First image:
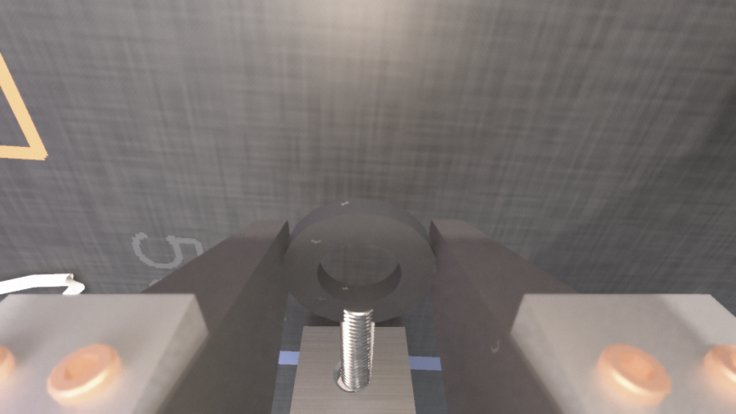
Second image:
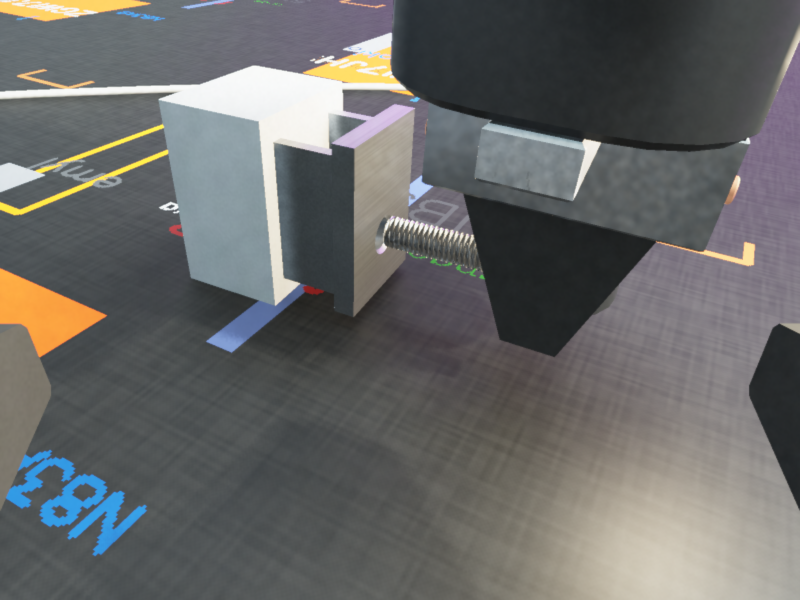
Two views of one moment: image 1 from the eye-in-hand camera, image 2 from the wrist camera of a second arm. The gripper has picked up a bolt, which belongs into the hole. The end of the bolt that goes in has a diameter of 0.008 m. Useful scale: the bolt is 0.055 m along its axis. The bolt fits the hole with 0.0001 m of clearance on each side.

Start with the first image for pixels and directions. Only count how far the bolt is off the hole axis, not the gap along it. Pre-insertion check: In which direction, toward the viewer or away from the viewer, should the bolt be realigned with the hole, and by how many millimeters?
Away from the viewer, 2 mm

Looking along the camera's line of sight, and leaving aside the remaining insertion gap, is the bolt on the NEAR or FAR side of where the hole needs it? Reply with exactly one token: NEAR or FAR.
NEAR

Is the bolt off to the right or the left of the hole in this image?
The right

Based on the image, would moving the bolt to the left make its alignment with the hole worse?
No

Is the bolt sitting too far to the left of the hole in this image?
No
